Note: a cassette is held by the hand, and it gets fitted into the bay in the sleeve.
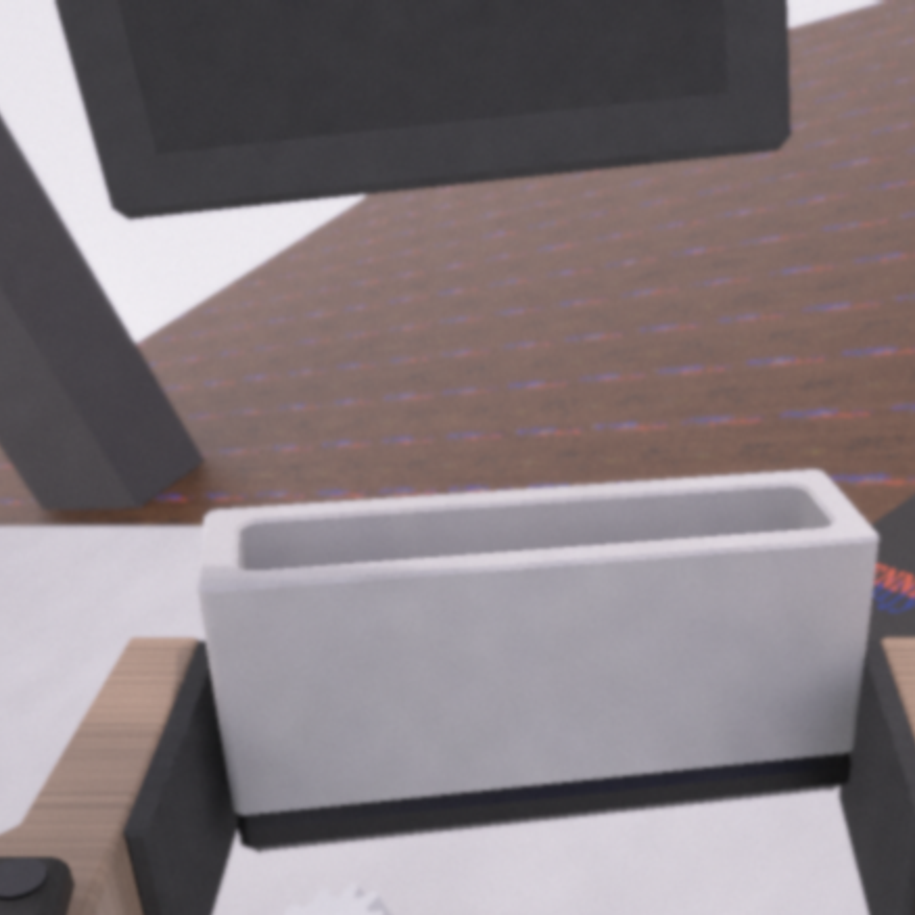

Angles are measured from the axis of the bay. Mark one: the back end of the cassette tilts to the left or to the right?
left

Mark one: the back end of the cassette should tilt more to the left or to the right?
right

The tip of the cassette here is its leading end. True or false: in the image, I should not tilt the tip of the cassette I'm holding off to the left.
False

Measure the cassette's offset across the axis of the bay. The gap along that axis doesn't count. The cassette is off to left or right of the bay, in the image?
Left
